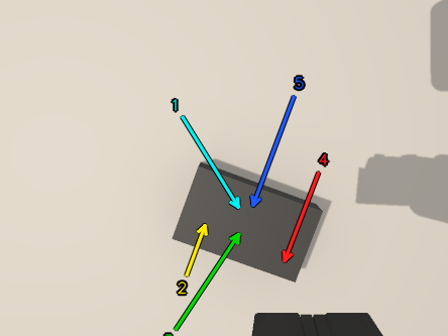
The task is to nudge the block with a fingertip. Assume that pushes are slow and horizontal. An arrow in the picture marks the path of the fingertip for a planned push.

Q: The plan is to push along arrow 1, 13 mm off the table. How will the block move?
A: It slides, and turns counterclockwise by about 10° (seen from above).
